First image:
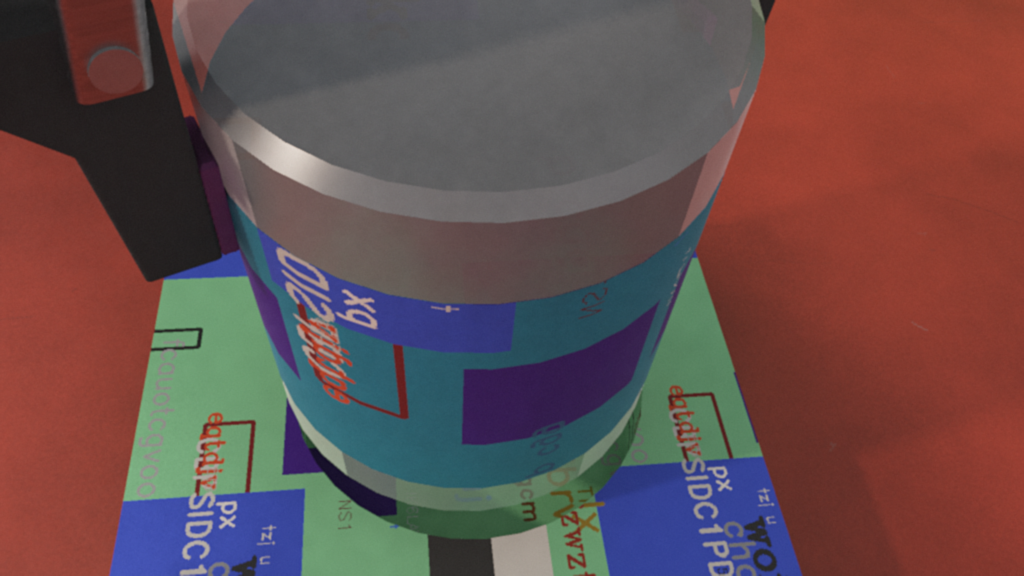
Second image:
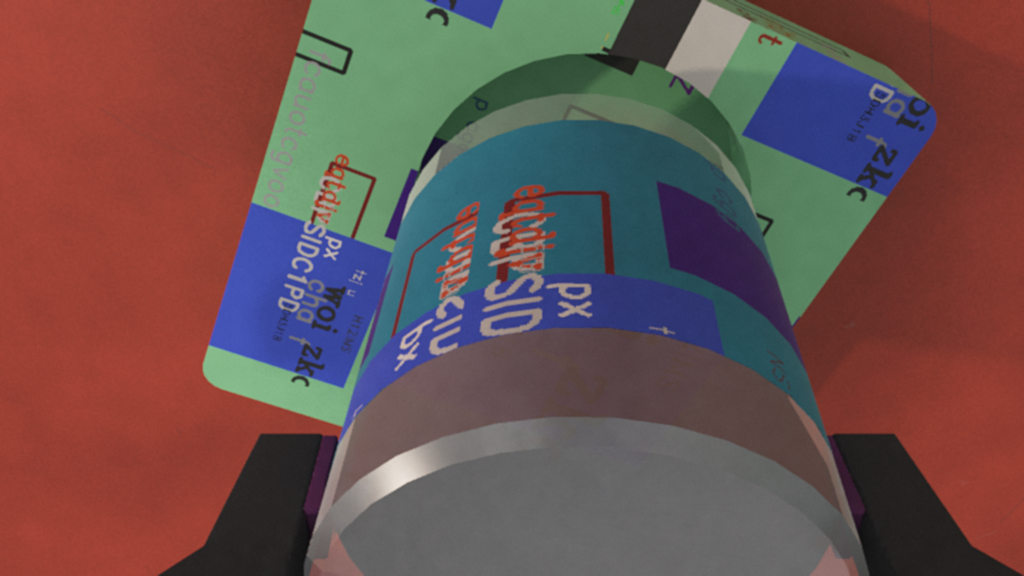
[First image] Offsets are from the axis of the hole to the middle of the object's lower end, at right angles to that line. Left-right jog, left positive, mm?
-1.3 mm
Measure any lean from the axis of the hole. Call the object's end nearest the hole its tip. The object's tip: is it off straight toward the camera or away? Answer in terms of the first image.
Away, by 6°.
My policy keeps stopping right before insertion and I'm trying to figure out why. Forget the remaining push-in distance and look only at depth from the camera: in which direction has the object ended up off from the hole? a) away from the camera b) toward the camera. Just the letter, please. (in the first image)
b
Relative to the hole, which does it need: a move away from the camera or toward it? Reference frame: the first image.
away
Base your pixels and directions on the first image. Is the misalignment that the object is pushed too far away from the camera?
No
